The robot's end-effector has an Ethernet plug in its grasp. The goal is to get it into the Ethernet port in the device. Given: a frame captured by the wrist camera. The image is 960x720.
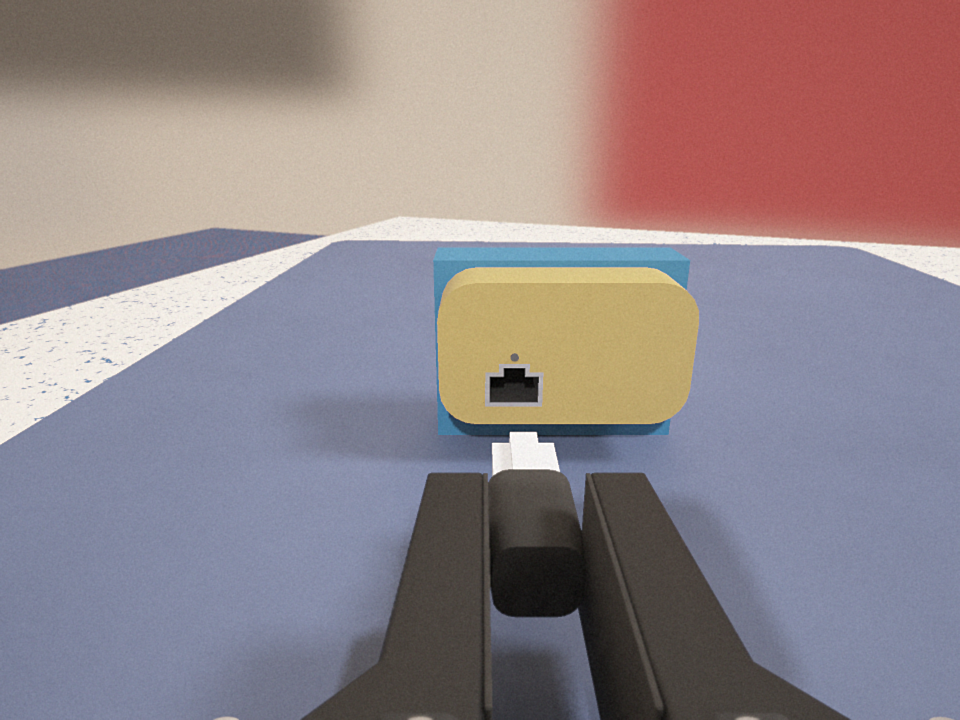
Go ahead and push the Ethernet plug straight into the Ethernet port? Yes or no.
Yes. It's lined up and straight, so push it straight in.
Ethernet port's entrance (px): [513, 389]
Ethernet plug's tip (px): [522, 457]
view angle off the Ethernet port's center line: 24 degrees
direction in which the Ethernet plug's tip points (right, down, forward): [0.00, -0.36, 0.93]
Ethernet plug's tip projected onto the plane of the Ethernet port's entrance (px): [513, 390]
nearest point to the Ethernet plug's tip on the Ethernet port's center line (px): [522, 456]
